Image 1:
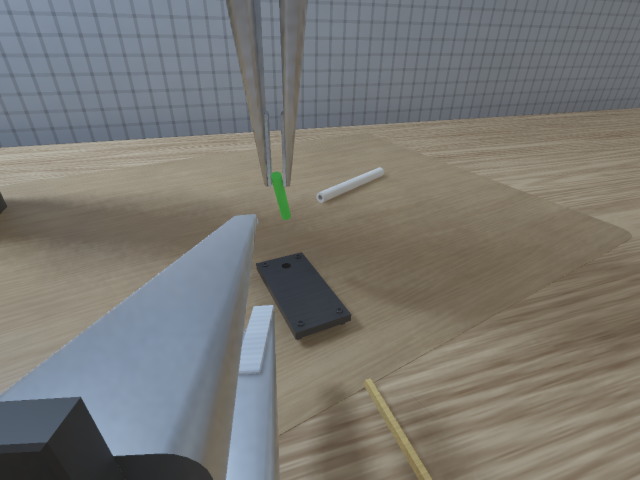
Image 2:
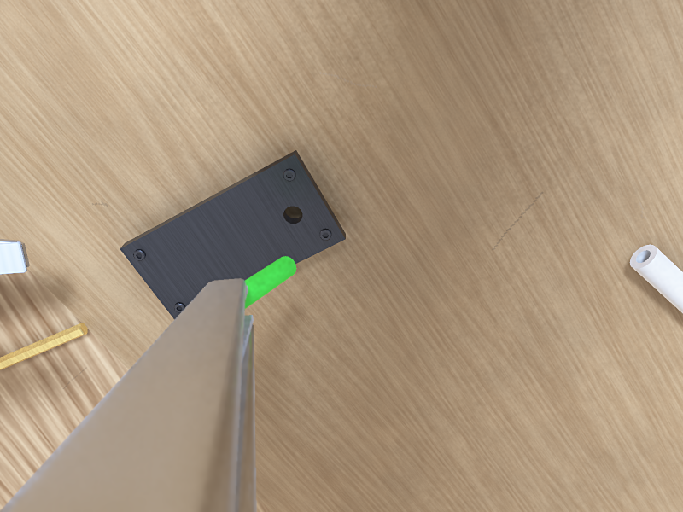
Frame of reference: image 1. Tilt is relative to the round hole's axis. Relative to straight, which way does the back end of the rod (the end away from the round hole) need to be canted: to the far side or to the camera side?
Far side
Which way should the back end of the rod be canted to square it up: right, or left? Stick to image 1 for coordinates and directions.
It should be canted right.
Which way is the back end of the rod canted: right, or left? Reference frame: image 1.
It's canted left.
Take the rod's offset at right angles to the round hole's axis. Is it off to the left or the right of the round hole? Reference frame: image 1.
right
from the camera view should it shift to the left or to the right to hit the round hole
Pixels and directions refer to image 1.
to the left
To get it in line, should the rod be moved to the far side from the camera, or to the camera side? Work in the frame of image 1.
To the camera side, 1.3 mm.
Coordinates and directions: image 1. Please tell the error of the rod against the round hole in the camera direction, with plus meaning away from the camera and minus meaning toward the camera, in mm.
+1.3 mm
